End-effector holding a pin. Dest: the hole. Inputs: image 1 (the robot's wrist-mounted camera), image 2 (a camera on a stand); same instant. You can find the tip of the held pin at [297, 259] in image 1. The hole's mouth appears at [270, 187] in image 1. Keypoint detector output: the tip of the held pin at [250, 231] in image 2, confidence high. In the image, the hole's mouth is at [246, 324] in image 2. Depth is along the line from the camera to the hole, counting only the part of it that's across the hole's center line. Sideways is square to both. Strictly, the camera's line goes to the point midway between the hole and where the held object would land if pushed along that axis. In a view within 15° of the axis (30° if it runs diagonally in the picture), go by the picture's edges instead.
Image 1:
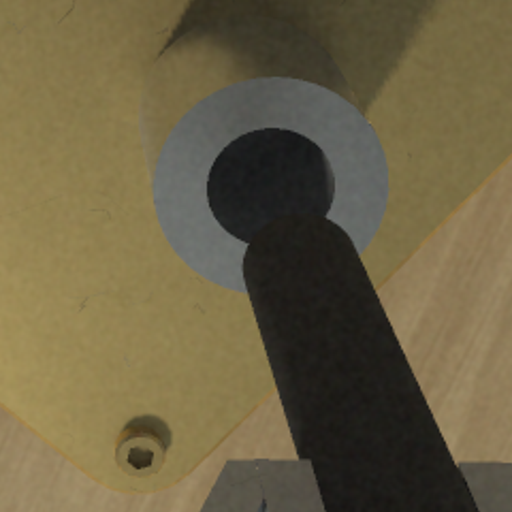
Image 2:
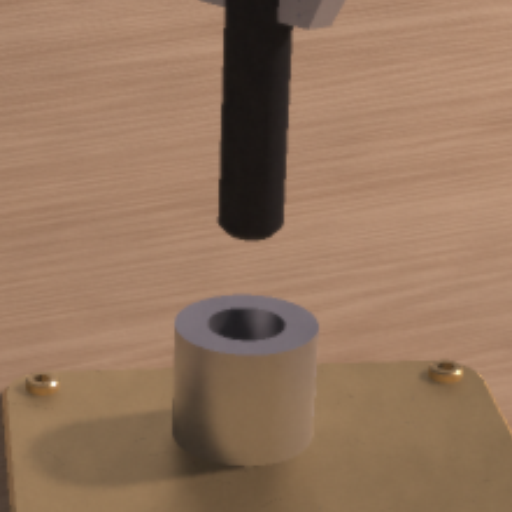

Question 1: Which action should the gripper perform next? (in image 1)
It's lined up and straight, so slide it straight in.
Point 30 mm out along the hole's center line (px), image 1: [345, 387]
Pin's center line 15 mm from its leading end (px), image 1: [338, 366]
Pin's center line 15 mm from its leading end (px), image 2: [254, 115]
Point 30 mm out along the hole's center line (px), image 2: [255, 95]
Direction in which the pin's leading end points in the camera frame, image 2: [0.01, 0.87, 0.49]
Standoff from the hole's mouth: 12.5 mm
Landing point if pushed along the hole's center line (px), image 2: [246, 324]
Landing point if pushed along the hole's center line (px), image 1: [270, 188]
